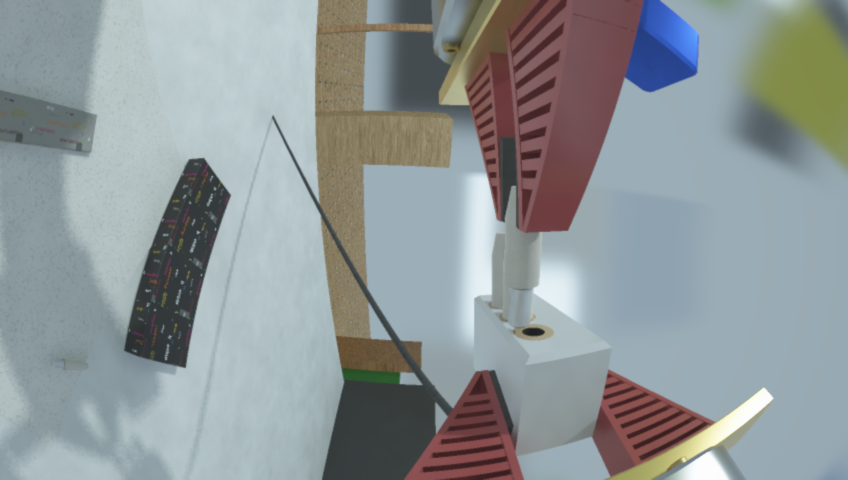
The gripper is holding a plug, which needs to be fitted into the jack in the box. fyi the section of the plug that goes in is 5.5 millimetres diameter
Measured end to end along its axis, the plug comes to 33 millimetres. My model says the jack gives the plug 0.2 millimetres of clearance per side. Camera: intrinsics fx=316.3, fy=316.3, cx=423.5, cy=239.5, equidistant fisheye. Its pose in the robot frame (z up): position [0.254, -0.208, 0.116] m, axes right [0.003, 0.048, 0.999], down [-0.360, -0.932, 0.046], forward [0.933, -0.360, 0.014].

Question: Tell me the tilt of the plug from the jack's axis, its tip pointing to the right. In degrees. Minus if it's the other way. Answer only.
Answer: -2
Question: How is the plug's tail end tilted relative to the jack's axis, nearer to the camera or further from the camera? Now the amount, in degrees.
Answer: 4° nearer
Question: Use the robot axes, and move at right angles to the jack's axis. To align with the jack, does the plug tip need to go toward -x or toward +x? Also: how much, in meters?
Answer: 0.001 m -x
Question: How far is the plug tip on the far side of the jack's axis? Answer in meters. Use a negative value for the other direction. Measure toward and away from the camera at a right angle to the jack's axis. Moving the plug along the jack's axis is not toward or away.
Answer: 0.000
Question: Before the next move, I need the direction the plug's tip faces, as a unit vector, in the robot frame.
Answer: [-0.17, -0.98, 0.08]
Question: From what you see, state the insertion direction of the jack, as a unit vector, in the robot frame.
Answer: [-0.25, -0.96, 0.09]
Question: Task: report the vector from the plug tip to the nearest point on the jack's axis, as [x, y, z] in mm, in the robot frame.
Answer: [-1.4, 0.7, 3.5]
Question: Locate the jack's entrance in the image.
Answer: [533, 331]
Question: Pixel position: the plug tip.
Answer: [518, 324]
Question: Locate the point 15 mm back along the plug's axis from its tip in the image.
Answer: [522, 266]
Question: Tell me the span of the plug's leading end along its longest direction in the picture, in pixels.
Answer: 15
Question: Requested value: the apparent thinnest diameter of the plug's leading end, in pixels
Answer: 7
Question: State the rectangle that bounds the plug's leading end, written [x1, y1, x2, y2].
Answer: [510, 321, 526, 328]
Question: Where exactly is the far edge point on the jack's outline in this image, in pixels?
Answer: [533, 327]
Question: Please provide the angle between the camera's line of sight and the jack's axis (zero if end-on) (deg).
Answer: 67
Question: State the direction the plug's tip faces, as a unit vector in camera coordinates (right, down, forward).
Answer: [0.03, 0.98, 0.19]
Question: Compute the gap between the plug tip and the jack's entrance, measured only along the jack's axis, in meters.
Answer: 0.002
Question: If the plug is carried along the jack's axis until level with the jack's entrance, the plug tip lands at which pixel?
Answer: [518, 331]
